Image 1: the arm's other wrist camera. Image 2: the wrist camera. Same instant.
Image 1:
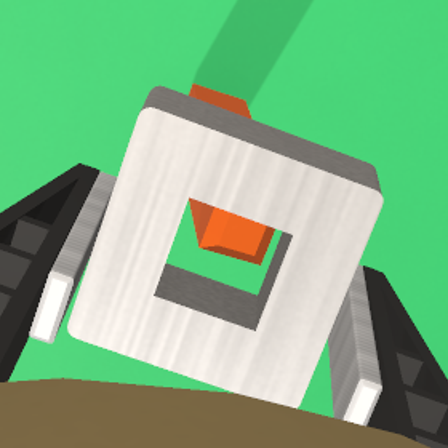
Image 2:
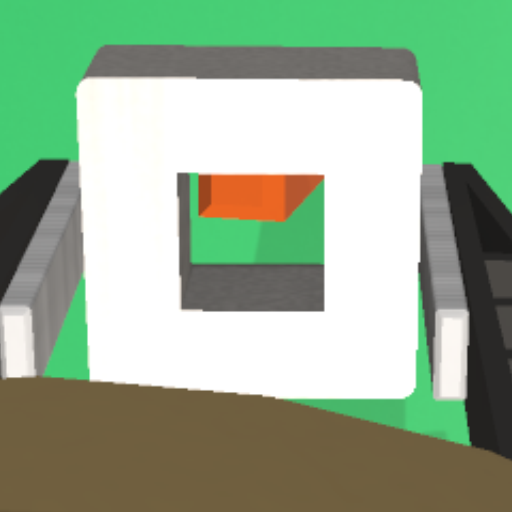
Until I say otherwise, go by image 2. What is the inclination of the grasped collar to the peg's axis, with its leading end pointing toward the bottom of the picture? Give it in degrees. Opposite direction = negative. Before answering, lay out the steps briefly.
Leading end at [257, 199]
10 mm back along its center line: [252, 233]
If it were straight, that would be at [232, 224]
The difference has a component of 8.6 px toward the bottom of the picture
At about 10.83 px/mm, that's 8.6 / 10.83 = 0.8 mm
Its back end leans asin(0.8 / 10) = 5° that way, so its leading end points toward the top of the picture
Answer: -5
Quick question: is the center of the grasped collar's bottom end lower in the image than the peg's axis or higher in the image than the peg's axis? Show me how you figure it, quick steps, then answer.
Leading end at [257, 199], peg at [236, 179]
Gap along the axis ≈ 3.9 mm
Pushed straight on, it lands at [266, 191]
Its miss has a component of 10.1 px toward the bottom of the picture
Scale that way ≈ 10.11 px/mm
Offset = 10.1 / 10.11 = 1.0 mm
Answer: lower
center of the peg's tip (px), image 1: [243, 233]
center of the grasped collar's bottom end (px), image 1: [227, 233]
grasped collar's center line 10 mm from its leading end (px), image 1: [223, 258]
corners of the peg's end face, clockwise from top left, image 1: [231, 210], [268, 221], [254, 256], [218, 245]
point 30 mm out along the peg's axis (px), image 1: [275, 346]
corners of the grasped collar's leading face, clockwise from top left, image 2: [94, 43], [417, 47], [410, 345], [107, 343]
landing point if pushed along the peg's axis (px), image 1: [224, 221]
